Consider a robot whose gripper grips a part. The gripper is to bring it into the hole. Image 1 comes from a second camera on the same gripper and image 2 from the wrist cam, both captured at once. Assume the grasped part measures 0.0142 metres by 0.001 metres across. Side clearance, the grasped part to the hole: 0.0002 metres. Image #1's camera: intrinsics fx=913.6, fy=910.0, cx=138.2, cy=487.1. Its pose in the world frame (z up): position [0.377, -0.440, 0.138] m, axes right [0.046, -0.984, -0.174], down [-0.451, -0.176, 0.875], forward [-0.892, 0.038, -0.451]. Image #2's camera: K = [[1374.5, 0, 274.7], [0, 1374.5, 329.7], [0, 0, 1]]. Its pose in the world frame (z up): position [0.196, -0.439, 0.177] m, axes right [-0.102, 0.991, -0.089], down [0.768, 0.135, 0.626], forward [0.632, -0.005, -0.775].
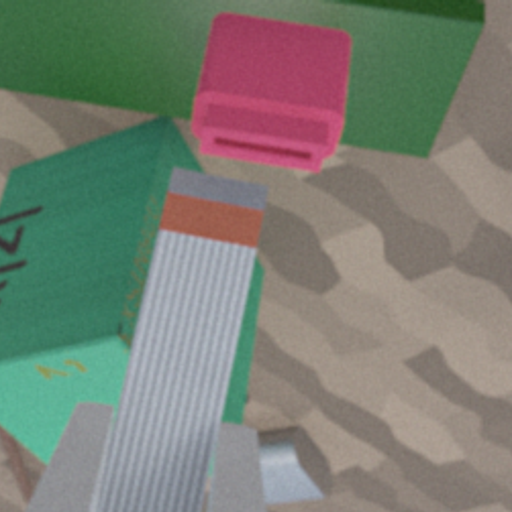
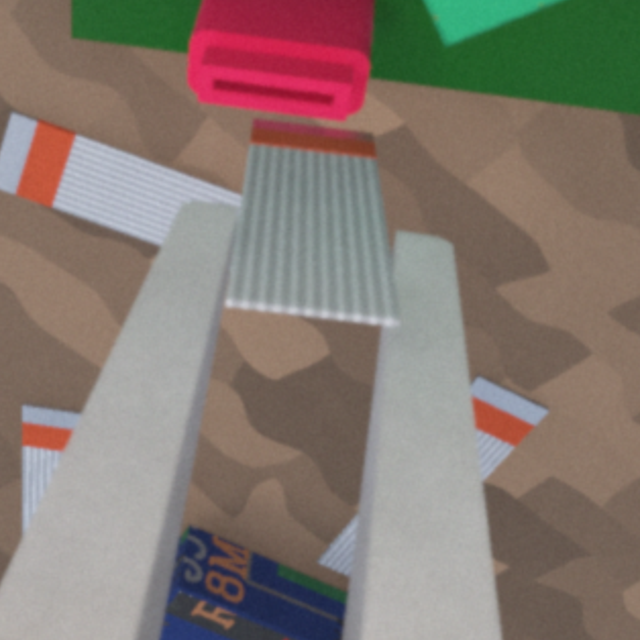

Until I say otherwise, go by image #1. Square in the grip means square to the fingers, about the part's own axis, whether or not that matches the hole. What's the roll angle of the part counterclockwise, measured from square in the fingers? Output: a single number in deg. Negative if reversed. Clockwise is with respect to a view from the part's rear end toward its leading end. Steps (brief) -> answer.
Across its leading end, its midline runs from [173, 169] to [268, 187]
Square in the fingers, that would run from [173, 168] to [268, 188]
So it's rolled about 1° counterclockwise
Answer: 1
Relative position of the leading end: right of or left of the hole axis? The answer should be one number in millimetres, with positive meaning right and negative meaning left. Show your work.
Leading end at [220, 178], hole at [262, 149]
Gap along the axis ≈ 7.2 mm
Pushed straight in, it lands at [227, 143]
Its miss has a component of 35.3 px left
Scale that way ≈ 6.7 px/mm
Offset = 35.3 / 6.7 = 5.3 mm
Answer: -5.3
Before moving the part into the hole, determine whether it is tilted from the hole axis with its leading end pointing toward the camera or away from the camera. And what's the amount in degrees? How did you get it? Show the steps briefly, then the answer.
If it were straight, the part would be seen about 44° from end-on
It's seen about 59° from end-on
Its rear end leans 59 - 44 = 15° away from the camera, so its leading end points toward the camera
Answer: toward, 15°
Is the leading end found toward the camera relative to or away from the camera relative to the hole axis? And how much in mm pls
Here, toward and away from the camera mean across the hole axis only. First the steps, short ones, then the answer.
Image #1: leading end at [220, 178], hole at [262, 149]
Image #2: leading end at [312, 129], hole at [273, 93]
Let g be the gap along the axis, d the offset away from image #1's camera, and s the offset to the right in image #1
s ≈ -5.3 mm
In image #1 it looks 4.6 mm out along the axis: 0.67 g + 0.74 d + 0.02 s = 4.6
In image #2 it looks 3.3 mm out along the axis: 0.49 g - 0.87 d + 0.06 s = 3.3
Solving: g = 7.2 mm, d = -0.1 mm
Answer: toward, 0.1 mm
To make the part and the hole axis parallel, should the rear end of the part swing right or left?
right
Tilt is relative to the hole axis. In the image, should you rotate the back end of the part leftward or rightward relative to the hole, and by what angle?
Rightward, 2°
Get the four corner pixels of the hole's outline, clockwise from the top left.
[214, 138], [311, 153], [309, 161], [213, 145]
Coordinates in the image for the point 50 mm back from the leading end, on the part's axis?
[148, 506]
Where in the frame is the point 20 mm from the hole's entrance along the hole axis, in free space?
[245, 250]
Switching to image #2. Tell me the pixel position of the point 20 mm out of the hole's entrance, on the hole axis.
[257, 182]
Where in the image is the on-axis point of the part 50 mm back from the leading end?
[313, 288]
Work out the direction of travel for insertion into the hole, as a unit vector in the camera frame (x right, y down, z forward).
[0.09, -0.63, 0.77]
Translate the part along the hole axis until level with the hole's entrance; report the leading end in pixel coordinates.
[316, 99]
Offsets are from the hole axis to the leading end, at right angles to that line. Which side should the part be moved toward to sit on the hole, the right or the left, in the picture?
left
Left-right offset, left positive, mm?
-5.3 mm
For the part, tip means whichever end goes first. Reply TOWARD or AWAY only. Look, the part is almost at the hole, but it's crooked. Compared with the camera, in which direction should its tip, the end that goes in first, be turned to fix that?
TOWARD
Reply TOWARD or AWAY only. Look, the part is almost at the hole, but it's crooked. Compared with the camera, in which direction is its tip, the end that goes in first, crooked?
AWAY
